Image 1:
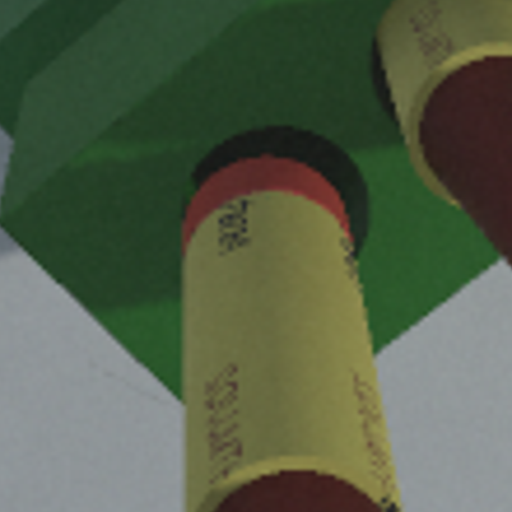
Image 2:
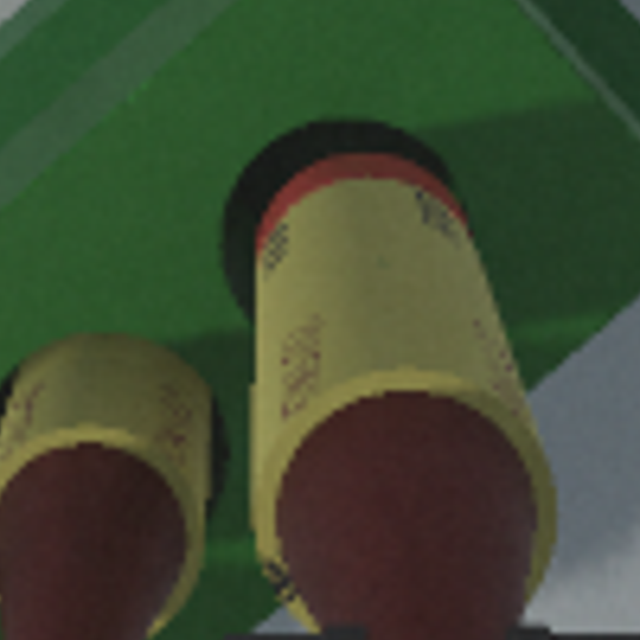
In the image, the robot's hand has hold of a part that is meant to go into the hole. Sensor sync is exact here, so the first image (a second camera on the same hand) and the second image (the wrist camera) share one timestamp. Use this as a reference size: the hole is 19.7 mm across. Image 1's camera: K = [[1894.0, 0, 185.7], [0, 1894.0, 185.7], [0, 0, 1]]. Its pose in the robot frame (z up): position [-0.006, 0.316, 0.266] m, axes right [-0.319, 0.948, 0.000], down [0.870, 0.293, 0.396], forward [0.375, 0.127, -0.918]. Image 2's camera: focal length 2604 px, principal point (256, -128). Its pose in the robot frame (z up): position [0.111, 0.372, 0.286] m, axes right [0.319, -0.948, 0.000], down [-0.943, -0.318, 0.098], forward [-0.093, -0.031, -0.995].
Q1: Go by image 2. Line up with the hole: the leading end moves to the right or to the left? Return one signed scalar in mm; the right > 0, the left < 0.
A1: -1
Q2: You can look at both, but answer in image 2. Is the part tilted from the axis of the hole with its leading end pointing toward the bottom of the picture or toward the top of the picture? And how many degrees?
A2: 0°
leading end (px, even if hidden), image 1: (265, 228)
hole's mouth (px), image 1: (275, 214)
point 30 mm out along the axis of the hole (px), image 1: (290, 353)
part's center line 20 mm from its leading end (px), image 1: (274, 319)
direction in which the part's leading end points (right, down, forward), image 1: [0.00, -0.39, 0.92]
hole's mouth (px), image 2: (345, 241)
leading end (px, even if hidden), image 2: (363, 256)
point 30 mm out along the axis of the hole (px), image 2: (361, 350)
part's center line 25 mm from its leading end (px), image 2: (378, 349)
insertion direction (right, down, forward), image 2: [0.00, -0.10, 1.00]
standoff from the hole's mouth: 4 mm
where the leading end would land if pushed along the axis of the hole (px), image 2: (361, 244)
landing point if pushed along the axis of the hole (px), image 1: (264, 212)
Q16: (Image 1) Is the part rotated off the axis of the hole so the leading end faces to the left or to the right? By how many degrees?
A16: 0°
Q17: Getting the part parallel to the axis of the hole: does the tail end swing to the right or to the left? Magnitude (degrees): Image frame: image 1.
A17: 0°
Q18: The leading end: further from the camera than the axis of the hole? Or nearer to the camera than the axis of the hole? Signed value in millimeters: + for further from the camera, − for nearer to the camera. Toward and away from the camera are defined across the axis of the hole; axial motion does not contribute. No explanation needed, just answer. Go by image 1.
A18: 0
